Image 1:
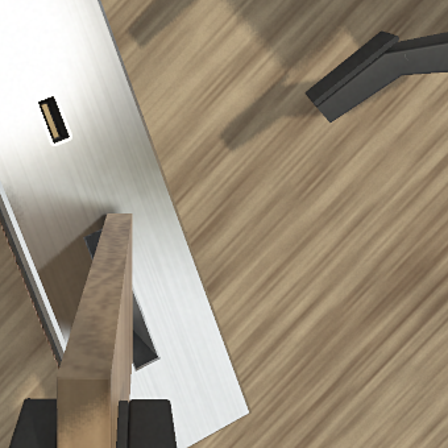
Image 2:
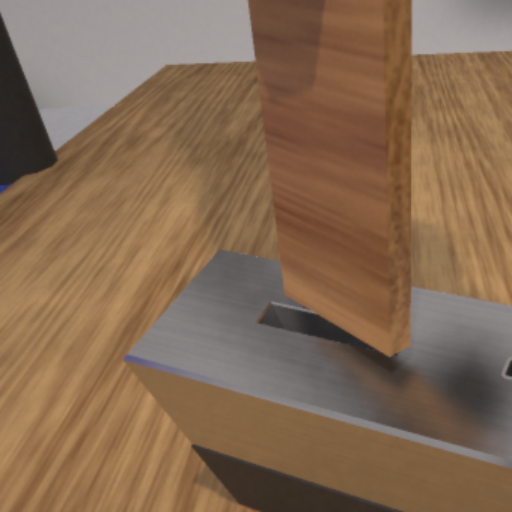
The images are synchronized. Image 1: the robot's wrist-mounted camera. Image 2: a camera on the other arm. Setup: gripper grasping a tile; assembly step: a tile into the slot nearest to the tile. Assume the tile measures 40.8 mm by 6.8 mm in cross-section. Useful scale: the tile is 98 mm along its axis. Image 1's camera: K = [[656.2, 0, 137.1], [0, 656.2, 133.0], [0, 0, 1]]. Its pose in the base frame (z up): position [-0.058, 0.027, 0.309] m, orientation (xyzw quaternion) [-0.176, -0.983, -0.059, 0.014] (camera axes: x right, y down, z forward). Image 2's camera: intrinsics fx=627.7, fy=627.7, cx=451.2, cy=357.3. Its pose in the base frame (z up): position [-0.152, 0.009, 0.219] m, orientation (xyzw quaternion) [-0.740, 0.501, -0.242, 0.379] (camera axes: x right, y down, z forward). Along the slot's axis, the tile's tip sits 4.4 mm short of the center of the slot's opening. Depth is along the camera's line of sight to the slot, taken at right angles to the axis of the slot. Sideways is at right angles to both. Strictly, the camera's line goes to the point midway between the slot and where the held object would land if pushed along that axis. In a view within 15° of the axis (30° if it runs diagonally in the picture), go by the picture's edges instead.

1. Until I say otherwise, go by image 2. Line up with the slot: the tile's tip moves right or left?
left
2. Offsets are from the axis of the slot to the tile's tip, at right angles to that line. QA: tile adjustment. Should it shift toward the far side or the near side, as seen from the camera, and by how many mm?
Far side, 3.6 mm
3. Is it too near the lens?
Yes
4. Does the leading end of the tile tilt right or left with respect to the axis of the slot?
left
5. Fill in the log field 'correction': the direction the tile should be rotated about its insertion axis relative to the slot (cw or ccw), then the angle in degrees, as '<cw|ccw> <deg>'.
ccw 20
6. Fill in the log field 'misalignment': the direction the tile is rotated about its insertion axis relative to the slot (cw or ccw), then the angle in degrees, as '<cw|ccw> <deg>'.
cw 20
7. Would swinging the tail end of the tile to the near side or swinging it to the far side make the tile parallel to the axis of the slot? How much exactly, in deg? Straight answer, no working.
12 degrees to the near side
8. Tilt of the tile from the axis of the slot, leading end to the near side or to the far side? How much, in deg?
12 degrees to the near side
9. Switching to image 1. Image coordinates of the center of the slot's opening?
(122, 299)
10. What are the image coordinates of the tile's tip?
(120, 286)
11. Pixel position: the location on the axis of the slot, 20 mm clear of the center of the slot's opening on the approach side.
(143, 319)
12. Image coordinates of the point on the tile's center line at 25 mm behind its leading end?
(115, 319)
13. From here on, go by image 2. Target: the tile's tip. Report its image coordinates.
(344, 319)
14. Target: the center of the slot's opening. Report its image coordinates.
(330, 327)
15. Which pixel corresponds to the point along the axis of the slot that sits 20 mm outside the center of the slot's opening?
(307, 270)
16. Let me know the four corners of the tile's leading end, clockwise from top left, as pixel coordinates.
(284, 295), (305, 286), (410, 346), (389, 357)
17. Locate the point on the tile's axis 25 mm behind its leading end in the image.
(337, 225)
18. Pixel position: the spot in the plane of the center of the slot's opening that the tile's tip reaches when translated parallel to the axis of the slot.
(348, 330)
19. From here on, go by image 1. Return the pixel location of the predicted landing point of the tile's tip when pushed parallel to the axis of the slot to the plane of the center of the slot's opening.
(116, 282)
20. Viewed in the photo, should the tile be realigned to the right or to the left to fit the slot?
Right
